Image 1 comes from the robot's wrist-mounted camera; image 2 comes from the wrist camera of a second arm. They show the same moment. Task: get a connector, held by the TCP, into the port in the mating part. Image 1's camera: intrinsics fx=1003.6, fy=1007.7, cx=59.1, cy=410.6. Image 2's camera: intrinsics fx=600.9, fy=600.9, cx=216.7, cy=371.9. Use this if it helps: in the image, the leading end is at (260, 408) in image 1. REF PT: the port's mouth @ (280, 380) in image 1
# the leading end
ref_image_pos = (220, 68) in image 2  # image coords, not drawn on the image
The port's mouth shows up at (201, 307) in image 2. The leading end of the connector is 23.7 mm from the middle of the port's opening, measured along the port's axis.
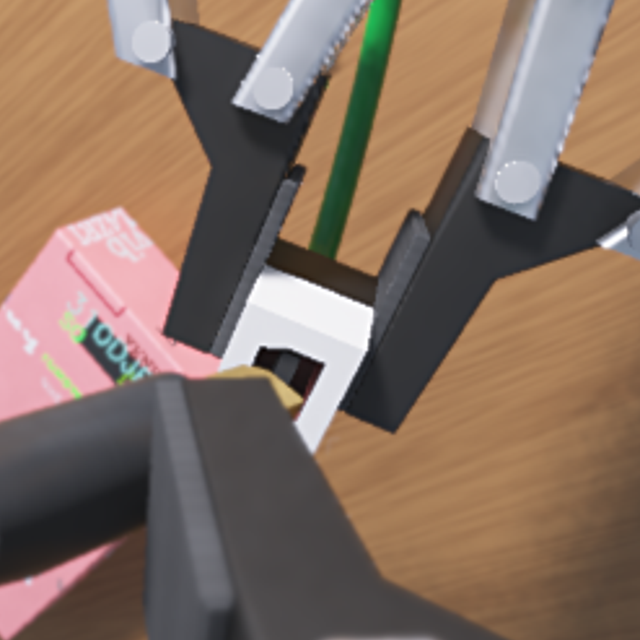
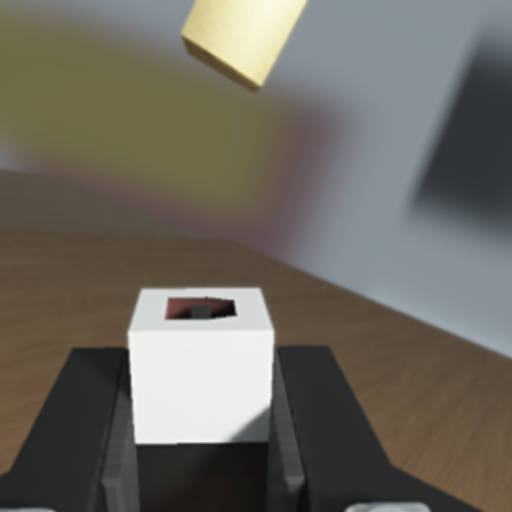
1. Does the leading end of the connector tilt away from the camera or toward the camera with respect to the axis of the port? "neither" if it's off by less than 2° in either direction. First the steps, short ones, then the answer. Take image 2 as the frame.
If it were straight, the connector would be seen about 93° from end-on
It's seen about 96° from end-on
Its back end leans 96 - 93 = 3° away from the camera, so its leading end points toward the camera
Answer: toward
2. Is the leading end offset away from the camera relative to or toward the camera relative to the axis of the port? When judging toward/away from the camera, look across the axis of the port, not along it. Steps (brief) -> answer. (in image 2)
Image 2: leading end at (220, 68), port at (201, 307)
Image 1: leading end at (260, 408), port at (280, 380)
Let g be the gap along the axis, d the offset away from image 2's camera, and s the offset to the right in image 2
s ≈ 2.0 mm
In image 2 it looks 20.1 mm out along the axis: 0.95 g + 0.31 d = 20.1
In image 1 it looks 3.2 mm out along the axis: 0.44 g + 0.89 d - 0.11 s = 3.2
Solving: g = 23.7 mm, d = -7.9 mm
Answer: toward
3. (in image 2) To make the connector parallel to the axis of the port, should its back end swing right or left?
left
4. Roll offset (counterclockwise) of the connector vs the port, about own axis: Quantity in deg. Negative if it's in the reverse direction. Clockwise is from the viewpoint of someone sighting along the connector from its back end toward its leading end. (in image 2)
-3
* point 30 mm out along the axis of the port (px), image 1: (236, 513)
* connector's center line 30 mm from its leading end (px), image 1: (24, 496)
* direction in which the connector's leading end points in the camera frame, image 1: [0.73, -0.23, 0.64]
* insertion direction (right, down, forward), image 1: [0.32, -0.45, 0.83]
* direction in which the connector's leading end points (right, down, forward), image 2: [-0.49, 0.82, 0.31]
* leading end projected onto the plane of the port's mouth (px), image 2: (219, 332)
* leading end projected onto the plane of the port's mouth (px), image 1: (292, 317)
